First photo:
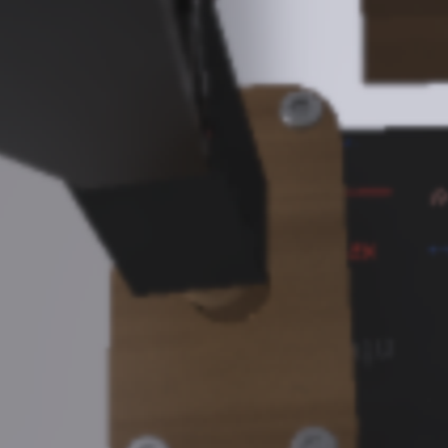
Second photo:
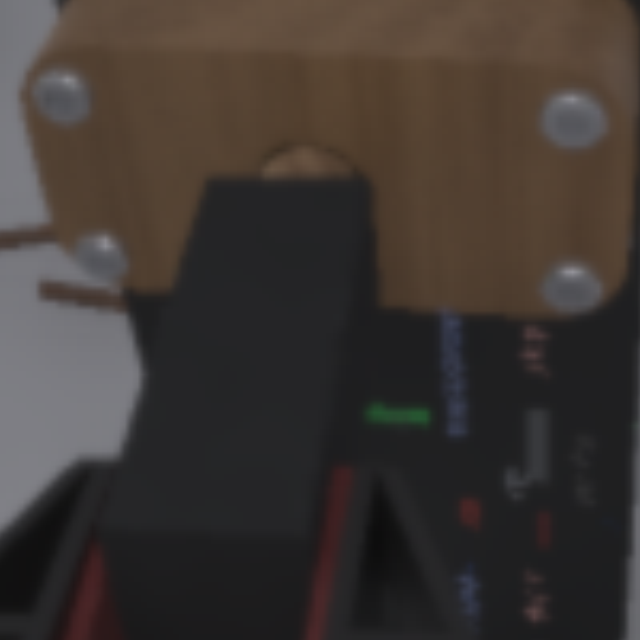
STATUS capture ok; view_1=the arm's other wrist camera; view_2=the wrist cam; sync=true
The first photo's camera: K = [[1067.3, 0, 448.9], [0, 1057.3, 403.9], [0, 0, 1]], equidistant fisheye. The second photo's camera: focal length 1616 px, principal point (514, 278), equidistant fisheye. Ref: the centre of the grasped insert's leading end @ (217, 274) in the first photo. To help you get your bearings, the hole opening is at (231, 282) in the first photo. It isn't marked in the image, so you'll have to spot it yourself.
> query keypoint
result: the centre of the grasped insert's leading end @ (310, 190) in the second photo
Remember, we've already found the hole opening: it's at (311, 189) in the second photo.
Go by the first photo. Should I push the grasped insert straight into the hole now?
No. Swing the grasped insert's rear end 4 degrees right and 6 degrees to the near side, pivoting on its tip. Shift the grasped insert 1.5 mm right and 0.9 mm to the near side. Then guide it straight in.
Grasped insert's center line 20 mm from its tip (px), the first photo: (182, 195)
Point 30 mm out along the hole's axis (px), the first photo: (202, 175)
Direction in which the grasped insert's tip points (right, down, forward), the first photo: [0.01, 0.35, 0.94]
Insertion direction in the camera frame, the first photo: [-0.09, 0.28, 0.96]
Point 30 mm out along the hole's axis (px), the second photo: (242, 410)
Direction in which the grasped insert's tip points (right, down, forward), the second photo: [0.03, -0.61, 0.79]
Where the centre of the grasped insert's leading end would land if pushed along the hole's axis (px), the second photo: (314, 176)
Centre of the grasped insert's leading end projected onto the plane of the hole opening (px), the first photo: (219, 280)
